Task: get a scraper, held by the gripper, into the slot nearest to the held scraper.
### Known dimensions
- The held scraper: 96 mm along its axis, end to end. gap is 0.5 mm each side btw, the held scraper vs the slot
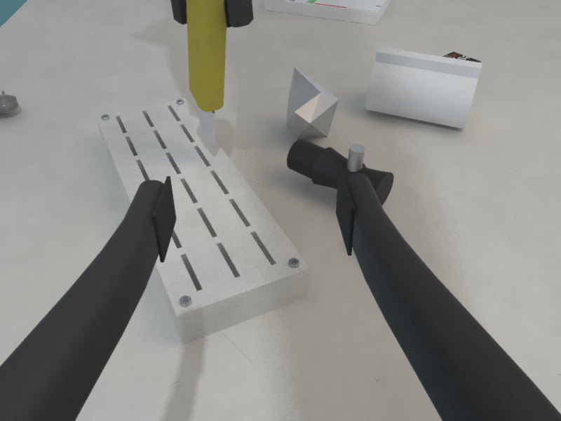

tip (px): (206, 139)
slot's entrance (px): (202, 155)
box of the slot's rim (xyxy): [193, 145, 210, 166]
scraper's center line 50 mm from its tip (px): (206, 68)
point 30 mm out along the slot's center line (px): (197, 110)
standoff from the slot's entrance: 10.2 mm
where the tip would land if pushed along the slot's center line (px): (207, 153)
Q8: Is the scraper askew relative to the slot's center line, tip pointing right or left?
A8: left
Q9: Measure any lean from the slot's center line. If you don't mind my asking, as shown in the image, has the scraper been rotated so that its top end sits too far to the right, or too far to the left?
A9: Its top end sits 4° too far to the right.
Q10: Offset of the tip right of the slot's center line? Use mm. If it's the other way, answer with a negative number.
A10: +3.5
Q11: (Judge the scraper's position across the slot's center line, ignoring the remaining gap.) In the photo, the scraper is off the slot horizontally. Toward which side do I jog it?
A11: The left side
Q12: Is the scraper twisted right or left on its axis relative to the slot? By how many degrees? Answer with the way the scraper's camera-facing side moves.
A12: 0°
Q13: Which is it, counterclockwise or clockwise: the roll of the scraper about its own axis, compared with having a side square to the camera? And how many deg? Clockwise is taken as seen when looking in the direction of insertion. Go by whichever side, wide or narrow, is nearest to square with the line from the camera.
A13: counterclockwise, 20°
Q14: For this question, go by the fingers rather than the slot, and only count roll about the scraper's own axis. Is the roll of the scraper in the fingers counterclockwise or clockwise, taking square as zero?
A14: clockwise
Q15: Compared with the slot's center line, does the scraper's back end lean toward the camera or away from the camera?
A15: toward
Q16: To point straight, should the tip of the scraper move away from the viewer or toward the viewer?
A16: toward
